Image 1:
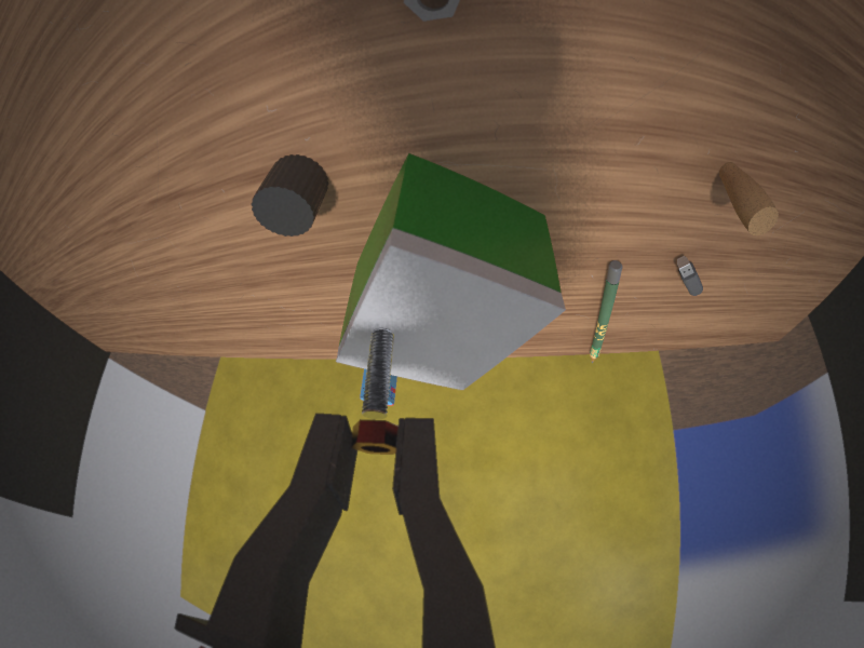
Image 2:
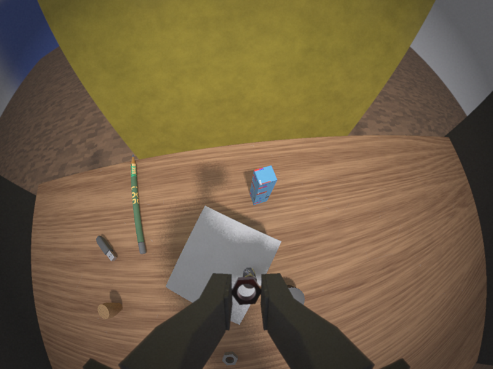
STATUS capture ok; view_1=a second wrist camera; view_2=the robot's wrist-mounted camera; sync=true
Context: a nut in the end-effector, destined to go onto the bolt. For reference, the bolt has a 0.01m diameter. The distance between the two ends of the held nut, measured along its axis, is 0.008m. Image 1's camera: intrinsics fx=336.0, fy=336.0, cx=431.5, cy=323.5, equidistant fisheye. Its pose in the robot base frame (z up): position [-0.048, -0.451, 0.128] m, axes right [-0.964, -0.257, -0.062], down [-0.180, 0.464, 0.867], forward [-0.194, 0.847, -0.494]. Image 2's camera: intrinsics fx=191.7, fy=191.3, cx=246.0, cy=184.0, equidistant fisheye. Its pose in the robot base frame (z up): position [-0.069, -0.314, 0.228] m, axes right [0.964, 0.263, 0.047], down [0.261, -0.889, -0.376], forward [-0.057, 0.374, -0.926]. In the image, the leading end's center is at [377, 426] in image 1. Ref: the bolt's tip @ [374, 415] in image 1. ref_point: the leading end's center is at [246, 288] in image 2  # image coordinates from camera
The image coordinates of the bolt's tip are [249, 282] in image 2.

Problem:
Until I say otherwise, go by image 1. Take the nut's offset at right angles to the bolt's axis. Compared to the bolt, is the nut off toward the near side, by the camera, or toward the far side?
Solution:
Toward the near side, 3.7 mm.

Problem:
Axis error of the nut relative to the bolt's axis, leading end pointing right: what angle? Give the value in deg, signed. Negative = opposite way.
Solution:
0
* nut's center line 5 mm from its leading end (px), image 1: [376, 439]
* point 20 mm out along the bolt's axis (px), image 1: [369, 467]
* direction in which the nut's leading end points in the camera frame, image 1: [0.02, -0.82, 0.57]
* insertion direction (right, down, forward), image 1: [0.02, -0.82, 0.58]
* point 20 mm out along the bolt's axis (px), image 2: [250, 289]
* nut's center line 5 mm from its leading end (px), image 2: [246, 290]
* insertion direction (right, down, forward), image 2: [0.00, 0.29, 0.96]
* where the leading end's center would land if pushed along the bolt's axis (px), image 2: [246, 286]
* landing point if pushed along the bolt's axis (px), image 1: [378, 412]

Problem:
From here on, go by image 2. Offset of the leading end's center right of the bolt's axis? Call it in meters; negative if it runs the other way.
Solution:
-0.0022

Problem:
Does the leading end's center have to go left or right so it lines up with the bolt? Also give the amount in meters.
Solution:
right, 0.0022 m

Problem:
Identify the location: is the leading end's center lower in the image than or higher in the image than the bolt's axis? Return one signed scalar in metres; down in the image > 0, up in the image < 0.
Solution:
+0.0033

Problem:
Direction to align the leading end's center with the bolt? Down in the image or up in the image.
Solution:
up
